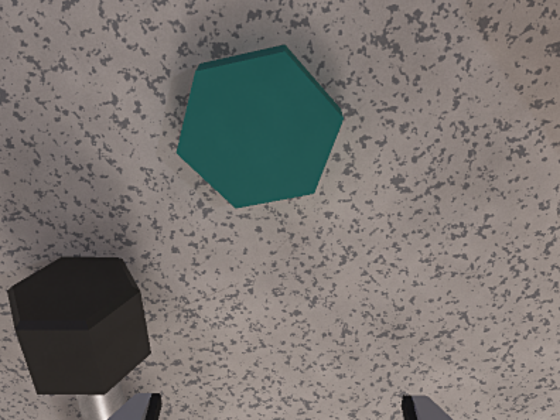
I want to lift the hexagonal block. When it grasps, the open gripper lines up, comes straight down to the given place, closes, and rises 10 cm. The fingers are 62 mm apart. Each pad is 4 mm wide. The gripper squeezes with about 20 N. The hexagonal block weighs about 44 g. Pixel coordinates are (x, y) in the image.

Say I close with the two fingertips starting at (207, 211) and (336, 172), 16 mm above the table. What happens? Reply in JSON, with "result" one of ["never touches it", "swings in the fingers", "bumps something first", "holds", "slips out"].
{"result": "never touches it"}
